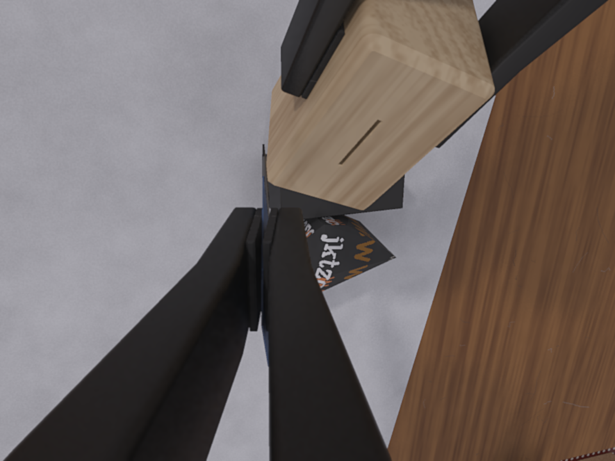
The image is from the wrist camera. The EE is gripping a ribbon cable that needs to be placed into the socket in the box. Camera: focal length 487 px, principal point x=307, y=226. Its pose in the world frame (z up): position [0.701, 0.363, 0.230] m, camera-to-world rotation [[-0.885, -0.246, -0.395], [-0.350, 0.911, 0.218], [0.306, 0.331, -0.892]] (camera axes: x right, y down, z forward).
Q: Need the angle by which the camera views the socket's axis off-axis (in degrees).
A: 50

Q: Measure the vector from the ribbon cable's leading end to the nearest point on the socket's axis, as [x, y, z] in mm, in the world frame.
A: [-17.7, -9.8, 9.1]

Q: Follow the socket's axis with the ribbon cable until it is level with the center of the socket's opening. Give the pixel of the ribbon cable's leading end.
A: x=267, y=153

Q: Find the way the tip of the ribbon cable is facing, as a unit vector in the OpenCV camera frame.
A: [-0.05, -0.78, 0.62]

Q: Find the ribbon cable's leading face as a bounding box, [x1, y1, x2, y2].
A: [262, 144, 269, 195]

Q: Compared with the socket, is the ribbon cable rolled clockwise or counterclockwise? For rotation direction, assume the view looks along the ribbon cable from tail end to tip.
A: Counterclockwise

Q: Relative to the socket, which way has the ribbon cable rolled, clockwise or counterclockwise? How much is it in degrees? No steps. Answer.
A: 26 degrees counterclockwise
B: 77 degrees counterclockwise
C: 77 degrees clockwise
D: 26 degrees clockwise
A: A

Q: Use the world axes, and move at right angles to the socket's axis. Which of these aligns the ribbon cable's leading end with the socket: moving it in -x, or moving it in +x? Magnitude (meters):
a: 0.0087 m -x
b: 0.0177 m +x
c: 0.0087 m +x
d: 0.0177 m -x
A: d

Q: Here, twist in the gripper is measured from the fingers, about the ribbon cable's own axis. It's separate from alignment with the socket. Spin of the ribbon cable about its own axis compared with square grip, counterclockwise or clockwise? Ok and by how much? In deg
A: 0 degrees

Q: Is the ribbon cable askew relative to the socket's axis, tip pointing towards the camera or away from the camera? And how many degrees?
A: 8 degrees away

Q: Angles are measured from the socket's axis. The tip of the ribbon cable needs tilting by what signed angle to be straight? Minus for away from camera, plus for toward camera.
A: +8°

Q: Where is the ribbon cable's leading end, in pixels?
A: x=266, y=171

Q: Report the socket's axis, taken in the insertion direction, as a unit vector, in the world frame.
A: [0.00, -0.68, -0.73]

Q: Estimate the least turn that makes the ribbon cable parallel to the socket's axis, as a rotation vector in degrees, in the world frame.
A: [-9, 0, 0]

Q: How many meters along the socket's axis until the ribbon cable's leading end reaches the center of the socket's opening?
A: 0.0056 m

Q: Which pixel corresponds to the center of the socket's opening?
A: x=358, y=144

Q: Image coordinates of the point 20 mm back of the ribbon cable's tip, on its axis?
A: x=265, y=238

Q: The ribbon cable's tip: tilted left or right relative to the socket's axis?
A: Left

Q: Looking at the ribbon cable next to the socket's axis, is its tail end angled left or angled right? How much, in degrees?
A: 4 degrees right

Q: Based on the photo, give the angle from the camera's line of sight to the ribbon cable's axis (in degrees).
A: 45

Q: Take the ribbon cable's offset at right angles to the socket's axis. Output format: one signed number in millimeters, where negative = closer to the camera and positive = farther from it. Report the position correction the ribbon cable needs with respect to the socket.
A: -3.6

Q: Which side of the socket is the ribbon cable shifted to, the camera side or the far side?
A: The far side, 3.6 mm.
